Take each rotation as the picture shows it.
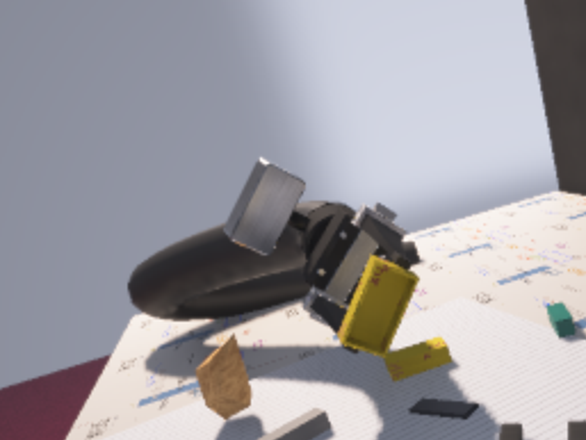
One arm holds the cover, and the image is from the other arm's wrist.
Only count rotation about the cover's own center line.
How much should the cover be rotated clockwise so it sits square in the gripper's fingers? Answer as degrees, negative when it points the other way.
8
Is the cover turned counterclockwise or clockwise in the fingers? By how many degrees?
counterclockwise, 8 degrees
